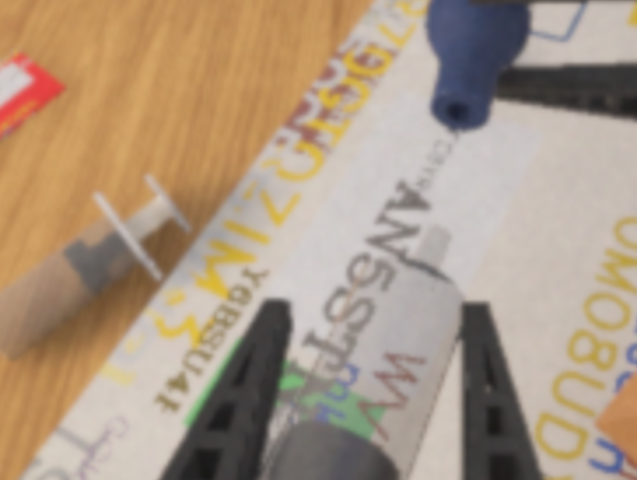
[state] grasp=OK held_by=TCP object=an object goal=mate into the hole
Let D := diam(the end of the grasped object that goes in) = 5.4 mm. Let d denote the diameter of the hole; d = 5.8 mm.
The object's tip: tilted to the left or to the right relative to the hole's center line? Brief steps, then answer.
Tip at (439, 233)
30 mm back along its center line: (372, 390)
If it were straight, that would be at (404, 405)
The difference has a component of 34.9 px to the left
At about 6.84 px/mm, that's 34.9 / 6.84 = 5.1 mm
Its back end leans asin(5.1 / 30) = 10° that way, so its tip points to the right
Answer: Right
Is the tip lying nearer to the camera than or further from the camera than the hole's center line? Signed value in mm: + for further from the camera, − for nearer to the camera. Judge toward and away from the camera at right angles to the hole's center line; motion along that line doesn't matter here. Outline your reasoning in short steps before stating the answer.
Tip at (439, 233), hole at (459, 112)
Gap along the axis ≈ 29.2 mm
Pushed straight in, it lands at (463, 110)
Its miss has a component of 2.4 px nearer to the camera
Scale that way ≈ 3.38 px/mm
Offset = 2.4 / 3.38 = 0.7 mm
Answer: -0.7
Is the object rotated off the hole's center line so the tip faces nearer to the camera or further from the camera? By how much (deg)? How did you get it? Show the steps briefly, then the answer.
If it were straight, the object would be seen about 56° from end-on
It's seen about 54° from end-on
Its back end leans 56 - 54 = 2° nearer to the camera, so its tip points further from the camera
Answer: Further, 2°
